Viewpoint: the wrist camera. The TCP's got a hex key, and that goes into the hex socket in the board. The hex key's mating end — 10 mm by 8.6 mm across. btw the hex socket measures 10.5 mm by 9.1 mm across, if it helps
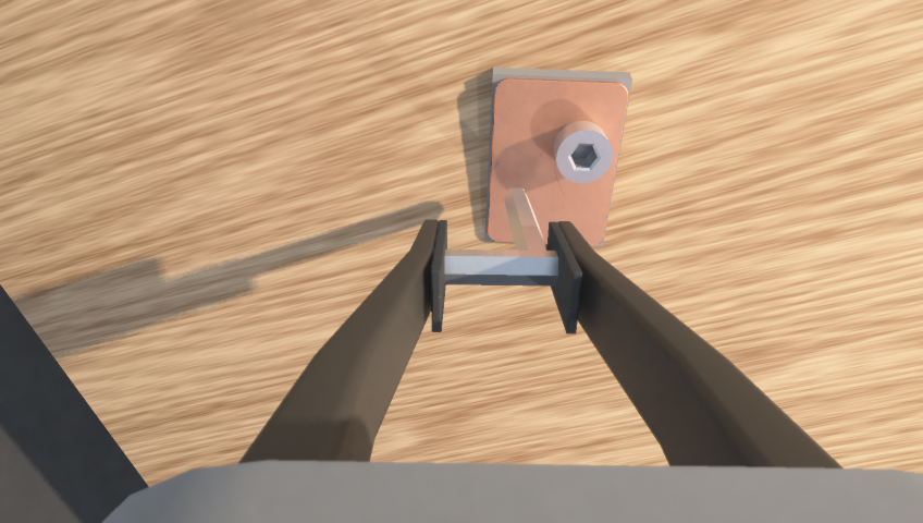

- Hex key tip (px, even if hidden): [515, 197]
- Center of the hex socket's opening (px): [584, 157]
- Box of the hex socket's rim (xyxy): [571, 145, 597, 168]
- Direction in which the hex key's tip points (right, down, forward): [0.01, -0.38, 0.93]
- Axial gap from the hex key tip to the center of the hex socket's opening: 1.9 mm
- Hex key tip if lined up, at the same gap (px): [584, 158]
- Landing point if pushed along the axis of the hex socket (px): [515, 196]
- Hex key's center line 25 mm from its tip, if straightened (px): [517, 225]
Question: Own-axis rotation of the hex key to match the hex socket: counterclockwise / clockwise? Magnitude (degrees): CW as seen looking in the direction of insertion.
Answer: 1.0 degrees clockwise
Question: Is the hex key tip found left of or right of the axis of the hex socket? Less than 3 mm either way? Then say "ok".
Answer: Left
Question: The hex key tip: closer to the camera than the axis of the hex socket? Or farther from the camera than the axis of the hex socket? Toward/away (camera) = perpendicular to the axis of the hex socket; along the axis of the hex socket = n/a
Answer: Farther
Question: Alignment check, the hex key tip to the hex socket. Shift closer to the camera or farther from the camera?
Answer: Closer
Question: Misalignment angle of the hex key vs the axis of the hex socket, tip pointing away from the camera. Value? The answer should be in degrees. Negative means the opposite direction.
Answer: 6.9
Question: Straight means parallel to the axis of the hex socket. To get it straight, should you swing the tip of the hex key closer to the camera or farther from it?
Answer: closer
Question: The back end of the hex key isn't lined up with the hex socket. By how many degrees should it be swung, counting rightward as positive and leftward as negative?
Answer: -5.2°
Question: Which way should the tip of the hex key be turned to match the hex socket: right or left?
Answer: Right
